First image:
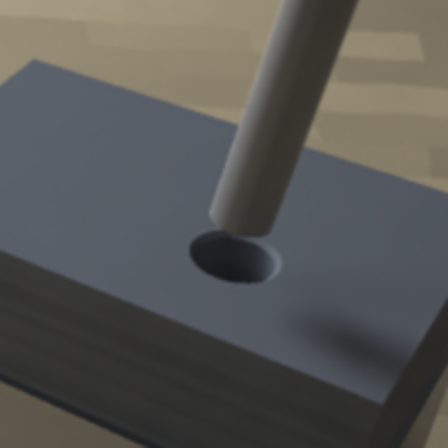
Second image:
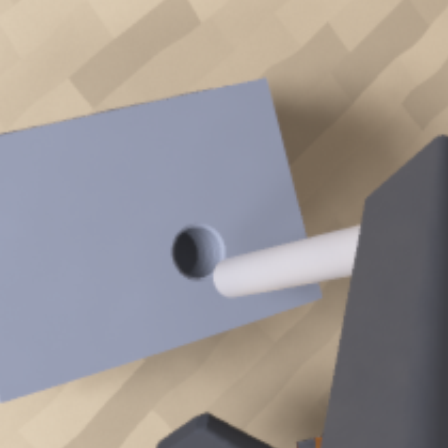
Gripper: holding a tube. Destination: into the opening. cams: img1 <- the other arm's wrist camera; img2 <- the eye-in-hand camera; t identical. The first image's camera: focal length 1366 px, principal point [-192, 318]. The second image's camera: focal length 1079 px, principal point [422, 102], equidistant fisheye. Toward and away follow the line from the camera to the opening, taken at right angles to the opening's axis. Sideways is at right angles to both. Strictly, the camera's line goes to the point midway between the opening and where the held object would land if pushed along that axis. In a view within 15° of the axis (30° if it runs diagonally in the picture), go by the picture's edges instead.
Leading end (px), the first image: [241, 219]
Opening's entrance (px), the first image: [235, 256]
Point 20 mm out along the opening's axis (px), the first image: [269, 111]
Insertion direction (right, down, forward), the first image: [0.00, 0.78, 0.63]
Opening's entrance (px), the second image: [198, 252]
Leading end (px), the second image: [231, 277]
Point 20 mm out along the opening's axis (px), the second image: [244, 249]
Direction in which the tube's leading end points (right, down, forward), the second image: [-0.61, 0.24, 0.76]
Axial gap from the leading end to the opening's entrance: 8.8 mm
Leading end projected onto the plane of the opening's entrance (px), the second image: [211, 278]
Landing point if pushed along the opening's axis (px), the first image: [226, 281]
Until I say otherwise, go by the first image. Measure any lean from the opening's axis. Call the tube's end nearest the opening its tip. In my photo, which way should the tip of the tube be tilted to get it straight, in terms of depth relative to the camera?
Away from the camera
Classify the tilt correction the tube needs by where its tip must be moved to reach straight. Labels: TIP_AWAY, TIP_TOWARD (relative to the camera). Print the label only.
TIP_AWAY
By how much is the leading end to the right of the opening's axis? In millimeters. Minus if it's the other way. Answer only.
-0.3
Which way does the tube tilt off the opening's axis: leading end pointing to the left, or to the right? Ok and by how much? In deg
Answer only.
Left, 6 degrees
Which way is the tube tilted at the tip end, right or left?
Left
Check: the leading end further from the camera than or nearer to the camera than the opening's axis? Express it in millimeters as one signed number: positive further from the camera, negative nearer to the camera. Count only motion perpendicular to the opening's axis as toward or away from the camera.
-5.5
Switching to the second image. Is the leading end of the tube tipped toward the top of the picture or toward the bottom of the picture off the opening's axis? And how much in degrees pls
Down, 5 degrees
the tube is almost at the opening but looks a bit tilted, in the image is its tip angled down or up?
its tip is angled down.
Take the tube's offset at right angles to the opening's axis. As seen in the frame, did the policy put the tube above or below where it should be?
Below
